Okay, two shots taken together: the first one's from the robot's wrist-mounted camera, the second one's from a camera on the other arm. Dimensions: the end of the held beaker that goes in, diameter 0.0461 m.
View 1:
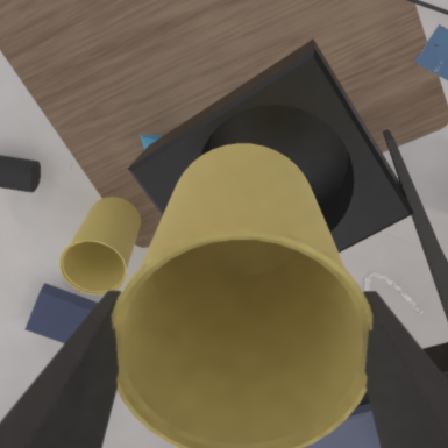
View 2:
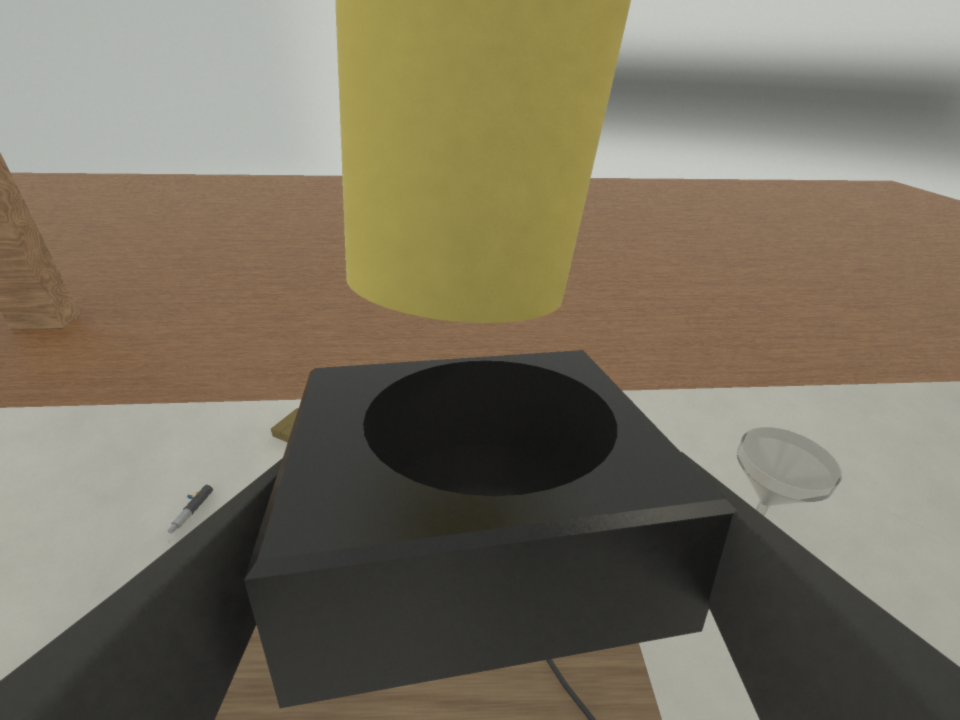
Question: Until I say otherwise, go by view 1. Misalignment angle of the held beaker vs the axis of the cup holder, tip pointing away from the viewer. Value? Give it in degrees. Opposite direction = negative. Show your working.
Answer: If it were straight, the held beaker would be seen about 24° from end-on
It's seen about 22° from end-on
Its back end leans 24 - 22 = 2° toward the viewer, so its tip points away from the viewer
Final answer: +2
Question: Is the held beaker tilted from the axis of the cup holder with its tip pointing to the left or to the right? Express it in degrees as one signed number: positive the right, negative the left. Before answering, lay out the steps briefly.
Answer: Tip at (243, 212)
50 mm back along its center line: (242, 294)
If it were straight, that would be at (221, 297)
The difference has a component of 20.5 px to the right
At about 4.24 px/mm, that's 20.5 / 4.24 = 4.8 mm
Its back end leans asin(4.8 / 50) = 6° that way, so its tip points to the left
Final answer: -6
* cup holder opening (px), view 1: (274, 182)
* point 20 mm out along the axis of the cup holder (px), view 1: (271, 202)
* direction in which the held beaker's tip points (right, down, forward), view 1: [-0.01, -0.33, 0.94]
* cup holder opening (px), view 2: (489, 412)
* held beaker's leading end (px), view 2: (456, 282)
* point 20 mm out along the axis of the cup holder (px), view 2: (491, 333)
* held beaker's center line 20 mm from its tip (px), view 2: (465, 185)
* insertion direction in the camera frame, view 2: [-0.01, 0.91, 0.42]
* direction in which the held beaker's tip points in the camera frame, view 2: [-0.11, 0.89, 0.43]
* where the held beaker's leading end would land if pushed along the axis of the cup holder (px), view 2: (458, 404)
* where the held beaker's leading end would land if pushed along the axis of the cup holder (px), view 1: (251, 180)
